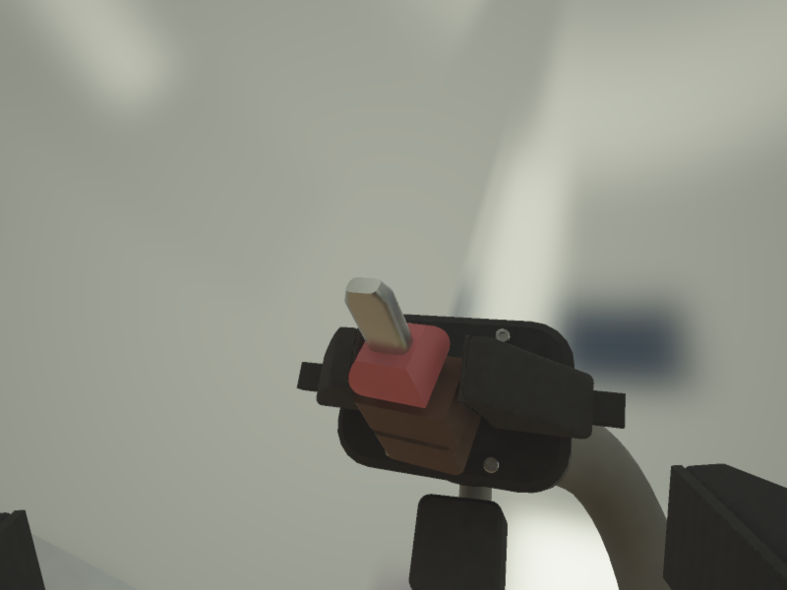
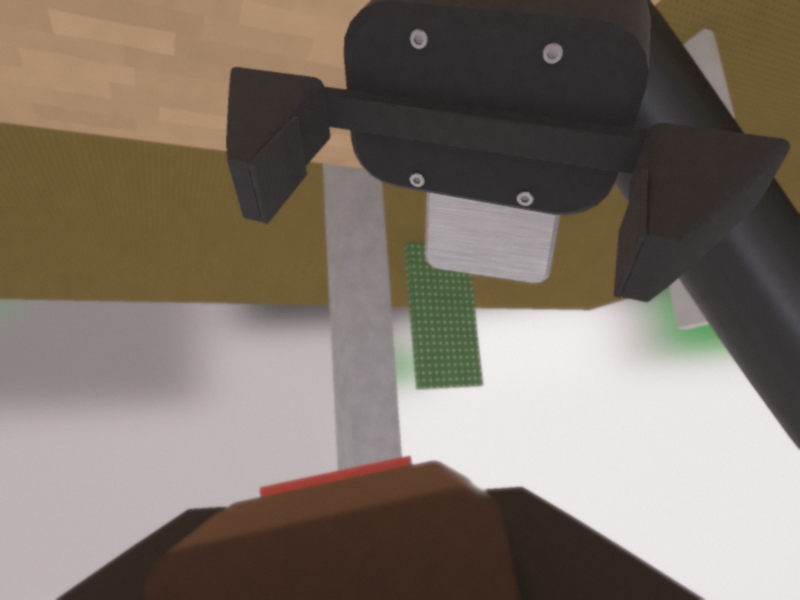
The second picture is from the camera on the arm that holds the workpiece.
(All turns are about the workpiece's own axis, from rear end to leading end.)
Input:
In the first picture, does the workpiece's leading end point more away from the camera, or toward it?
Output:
Toward

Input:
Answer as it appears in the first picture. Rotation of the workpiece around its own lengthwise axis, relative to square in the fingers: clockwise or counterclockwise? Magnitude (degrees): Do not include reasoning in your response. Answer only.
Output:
Clockwise, 7 deg

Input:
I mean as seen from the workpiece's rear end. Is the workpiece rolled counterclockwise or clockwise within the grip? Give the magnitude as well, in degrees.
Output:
Counterclockwise, 7 deg
